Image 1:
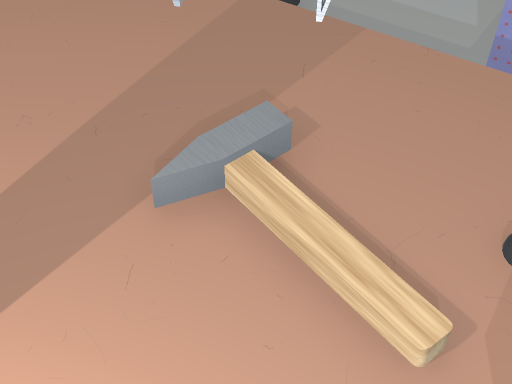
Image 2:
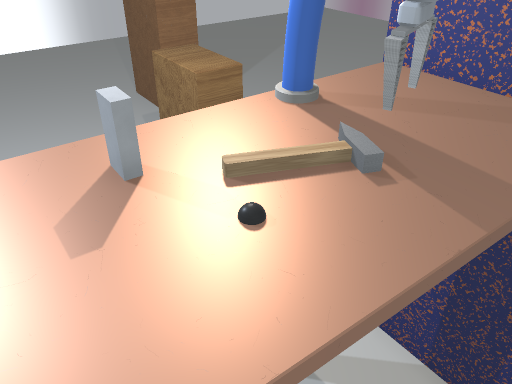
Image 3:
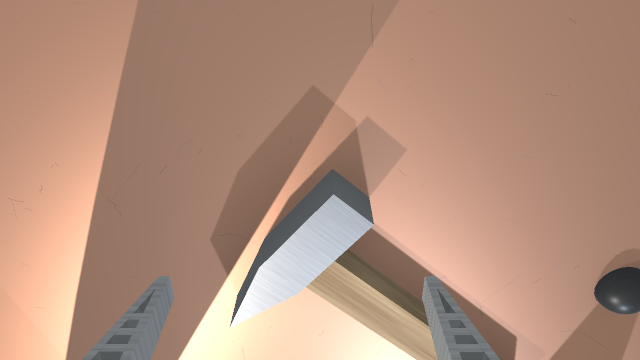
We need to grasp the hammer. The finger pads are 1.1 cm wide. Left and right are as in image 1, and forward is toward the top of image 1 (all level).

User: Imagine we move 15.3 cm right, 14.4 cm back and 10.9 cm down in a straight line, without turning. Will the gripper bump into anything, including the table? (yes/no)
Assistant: yes
